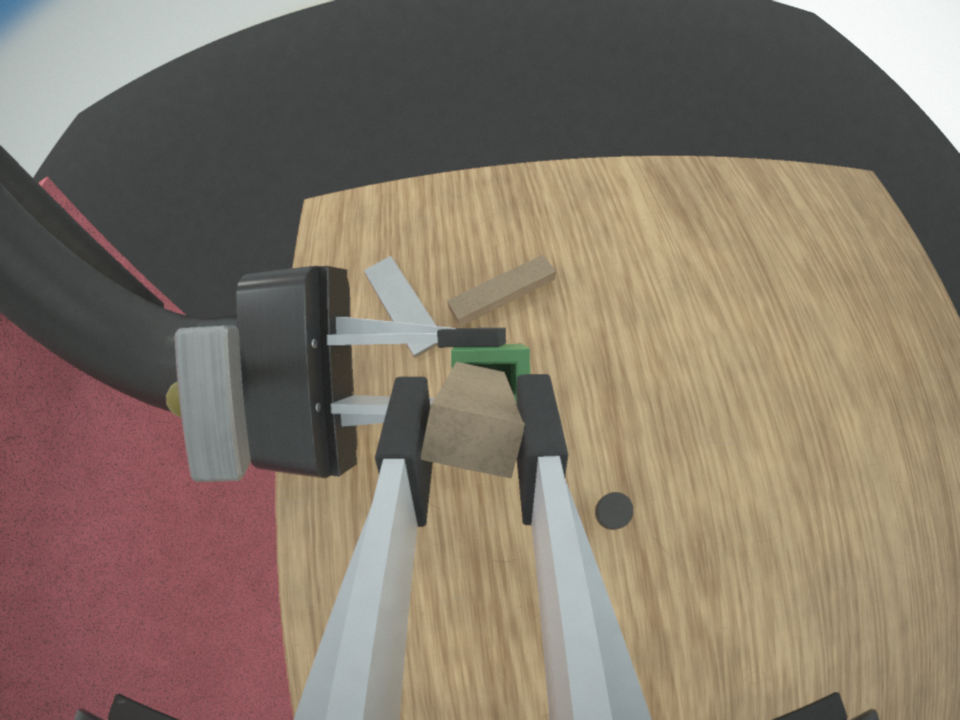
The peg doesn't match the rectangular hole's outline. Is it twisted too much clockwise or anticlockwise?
clockwise
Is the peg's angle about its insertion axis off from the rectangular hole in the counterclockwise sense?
No.
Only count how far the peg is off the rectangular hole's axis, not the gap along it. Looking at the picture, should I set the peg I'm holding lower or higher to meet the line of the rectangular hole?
higher
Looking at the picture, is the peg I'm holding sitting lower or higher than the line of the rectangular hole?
lower
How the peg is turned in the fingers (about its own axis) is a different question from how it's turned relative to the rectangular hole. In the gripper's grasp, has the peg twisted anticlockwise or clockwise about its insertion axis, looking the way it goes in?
Clockwise
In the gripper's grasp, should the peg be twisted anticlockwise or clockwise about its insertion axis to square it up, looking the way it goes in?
Anticlockwise
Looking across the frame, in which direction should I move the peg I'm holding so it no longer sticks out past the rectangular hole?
To the right.
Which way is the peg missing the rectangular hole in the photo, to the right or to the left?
It's missing it to the left.
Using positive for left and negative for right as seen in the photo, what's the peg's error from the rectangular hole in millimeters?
+6.3 mm
